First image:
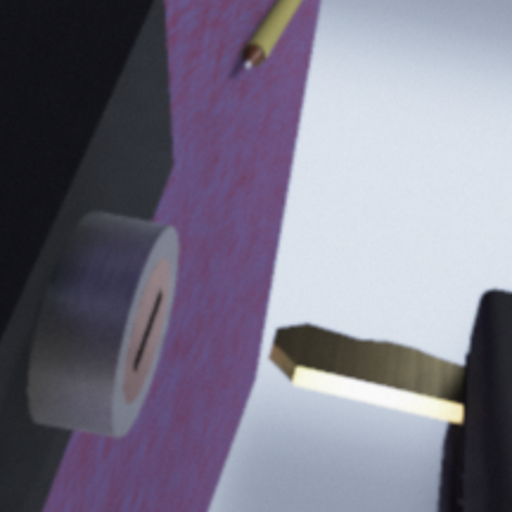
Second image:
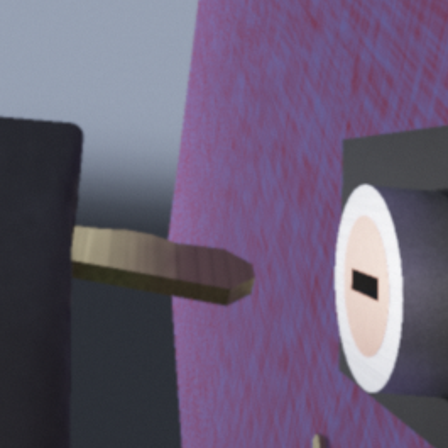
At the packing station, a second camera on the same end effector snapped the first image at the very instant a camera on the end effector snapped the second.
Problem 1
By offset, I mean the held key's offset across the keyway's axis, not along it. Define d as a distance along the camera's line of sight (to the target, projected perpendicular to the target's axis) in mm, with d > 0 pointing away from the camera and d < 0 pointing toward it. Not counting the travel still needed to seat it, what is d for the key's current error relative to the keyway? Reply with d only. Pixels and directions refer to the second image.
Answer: 0.9
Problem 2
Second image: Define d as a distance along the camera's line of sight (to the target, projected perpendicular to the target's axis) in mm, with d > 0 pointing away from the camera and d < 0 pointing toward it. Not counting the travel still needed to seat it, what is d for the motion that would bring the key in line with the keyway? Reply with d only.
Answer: -0.9
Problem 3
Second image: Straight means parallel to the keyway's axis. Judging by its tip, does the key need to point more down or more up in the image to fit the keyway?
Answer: up
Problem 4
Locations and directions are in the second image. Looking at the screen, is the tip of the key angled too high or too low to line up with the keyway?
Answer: Too low
